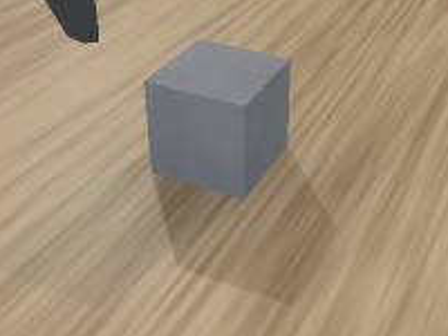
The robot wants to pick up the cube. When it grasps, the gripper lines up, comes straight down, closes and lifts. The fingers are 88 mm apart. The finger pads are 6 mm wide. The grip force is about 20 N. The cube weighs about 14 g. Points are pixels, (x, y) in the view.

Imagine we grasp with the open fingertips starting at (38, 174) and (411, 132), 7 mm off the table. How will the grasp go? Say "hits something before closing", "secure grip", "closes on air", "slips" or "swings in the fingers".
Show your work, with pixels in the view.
Way in: clear.
The fingers overlap it by 18 mm from their tips.
They meet a corner or a slope.
That's too steep for friction to hold.
Answer: slips
